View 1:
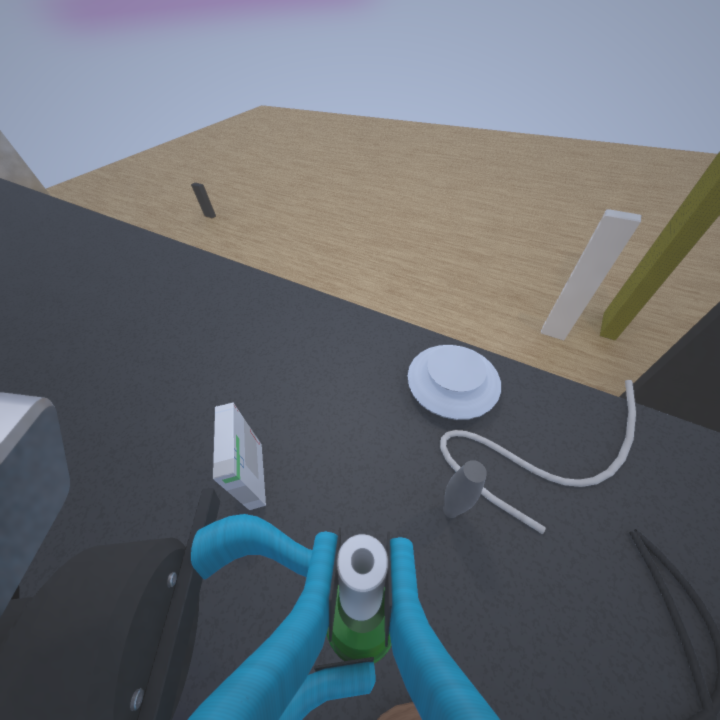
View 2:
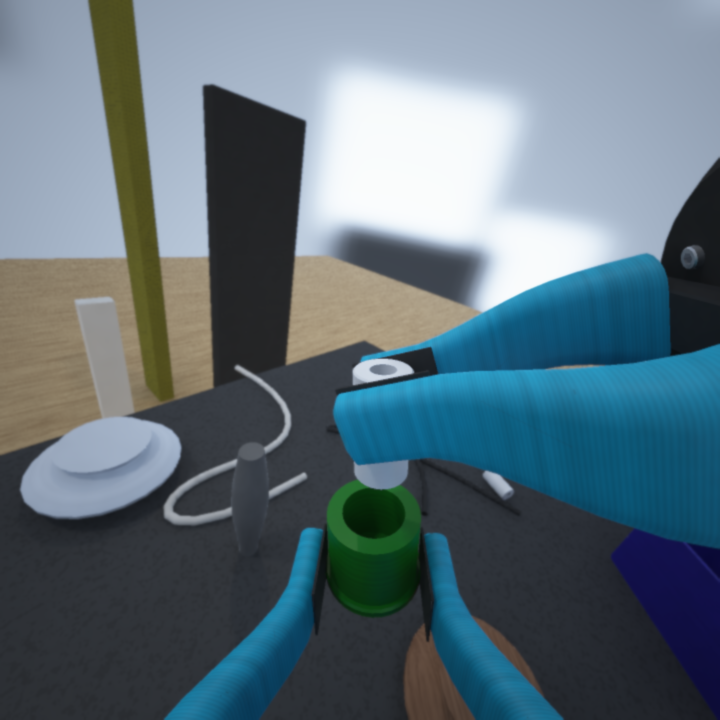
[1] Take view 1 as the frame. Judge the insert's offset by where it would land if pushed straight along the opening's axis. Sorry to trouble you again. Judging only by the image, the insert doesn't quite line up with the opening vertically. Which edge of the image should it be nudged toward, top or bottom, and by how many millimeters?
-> Top, 1.9 mm
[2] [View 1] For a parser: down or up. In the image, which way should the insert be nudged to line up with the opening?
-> up
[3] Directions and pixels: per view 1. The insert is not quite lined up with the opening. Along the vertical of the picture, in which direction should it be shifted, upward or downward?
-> Upward
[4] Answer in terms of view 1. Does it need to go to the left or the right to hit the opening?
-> right
